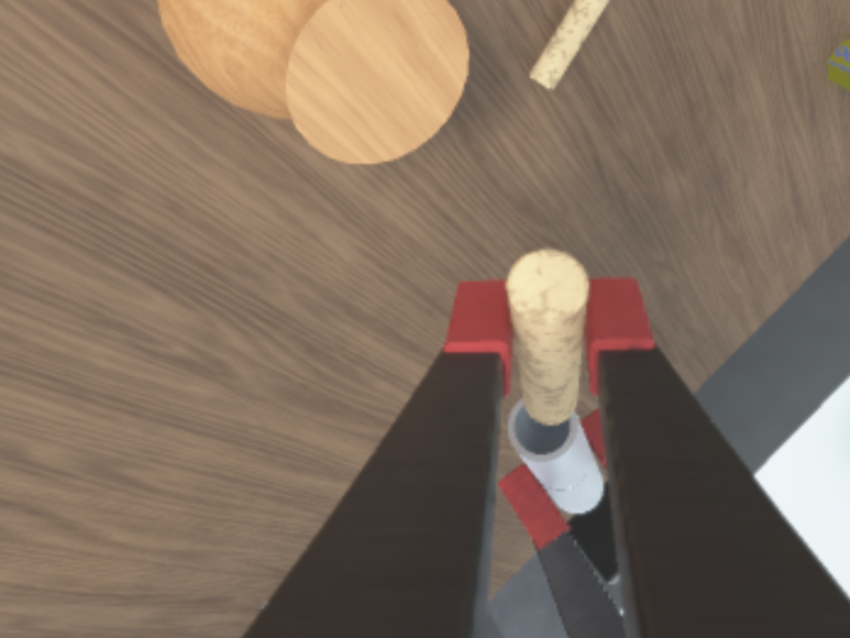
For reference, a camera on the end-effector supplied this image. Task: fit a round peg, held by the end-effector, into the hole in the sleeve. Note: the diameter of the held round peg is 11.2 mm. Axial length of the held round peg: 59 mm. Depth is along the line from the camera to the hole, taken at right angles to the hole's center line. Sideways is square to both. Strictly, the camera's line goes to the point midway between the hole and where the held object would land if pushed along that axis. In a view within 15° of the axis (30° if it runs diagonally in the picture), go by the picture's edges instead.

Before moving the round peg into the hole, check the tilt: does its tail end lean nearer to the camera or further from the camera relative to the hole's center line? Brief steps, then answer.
If it were straight, the round peg would be seen about 20° from end-on
It's seen about 15° from end-on
Its tail end leans 20 - 15 = 5° nearer to the camera, so its leading end points further from the camera
Answer: Nearer
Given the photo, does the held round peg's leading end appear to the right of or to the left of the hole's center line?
Right
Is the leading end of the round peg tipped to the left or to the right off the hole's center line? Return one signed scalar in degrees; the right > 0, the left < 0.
-6
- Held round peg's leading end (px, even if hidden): (550, 398)
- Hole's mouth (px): (542, 425)
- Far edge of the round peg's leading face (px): (539, 378)
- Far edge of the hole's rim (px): (529, 401)
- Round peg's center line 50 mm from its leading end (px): (548, 306)
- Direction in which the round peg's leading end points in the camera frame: [0.03, 0.48, 0.88]
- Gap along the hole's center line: 10.5 mm
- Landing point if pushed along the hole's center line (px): (557, 413)
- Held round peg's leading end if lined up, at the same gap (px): (534, 411)
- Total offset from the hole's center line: 4.2 mm
